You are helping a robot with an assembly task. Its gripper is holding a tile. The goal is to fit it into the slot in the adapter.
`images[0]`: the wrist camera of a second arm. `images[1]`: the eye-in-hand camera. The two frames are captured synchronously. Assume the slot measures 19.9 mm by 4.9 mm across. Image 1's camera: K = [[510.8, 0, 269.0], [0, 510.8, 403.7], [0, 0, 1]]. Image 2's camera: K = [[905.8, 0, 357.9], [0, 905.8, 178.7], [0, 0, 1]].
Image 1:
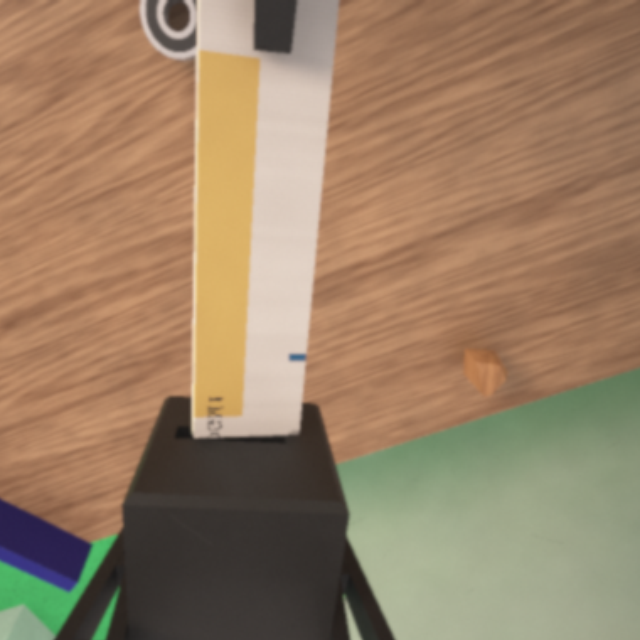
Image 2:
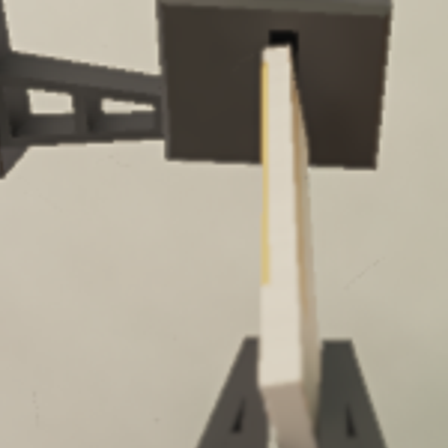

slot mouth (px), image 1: (231, 434)
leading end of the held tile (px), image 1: (245, 432)
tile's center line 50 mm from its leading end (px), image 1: (261, 125)
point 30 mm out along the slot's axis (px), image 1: (238, 266)
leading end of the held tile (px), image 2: (285, 97)
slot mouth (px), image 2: (282, 82)
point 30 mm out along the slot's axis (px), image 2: (272, 186)
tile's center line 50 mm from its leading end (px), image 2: (291, 296)
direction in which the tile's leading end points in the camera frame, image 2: [-0.08, -0.58, 0.81]
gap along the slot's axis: 0 mm
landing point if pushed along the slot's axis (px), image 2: (285, 96)
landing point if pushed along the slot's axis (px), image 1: (245, 433)

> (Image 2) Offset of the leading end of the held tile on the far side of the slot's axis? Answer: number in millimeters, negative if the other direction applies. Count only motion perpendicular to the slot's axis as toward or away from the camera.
3

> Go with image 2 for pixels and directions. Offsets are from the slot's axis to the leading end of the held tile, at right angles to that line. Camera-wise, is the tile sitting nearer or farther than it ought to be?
farther

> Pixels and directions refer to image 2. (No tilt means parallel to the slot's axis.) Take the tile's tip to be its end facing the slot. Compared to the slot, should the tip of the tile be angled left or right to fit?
Right.

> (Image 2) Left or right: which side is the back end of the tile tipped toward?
Right

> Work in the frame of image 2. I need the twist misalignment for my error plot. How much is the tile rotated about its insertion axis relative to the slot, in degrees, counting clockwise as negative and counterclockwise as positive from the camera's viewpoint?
11°

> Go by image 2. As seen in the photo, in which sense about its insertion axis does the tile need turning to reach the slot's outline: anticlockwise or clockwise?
clockwise

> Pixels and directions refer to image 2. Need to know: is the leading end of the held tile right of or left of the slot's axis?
right

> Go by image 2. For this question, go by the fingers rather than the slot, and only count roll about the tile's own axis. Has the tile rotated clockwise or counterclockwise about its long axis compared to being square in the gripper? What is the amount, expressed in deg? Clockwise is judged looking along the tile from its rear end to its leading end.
counterclockwise, 11 degrees
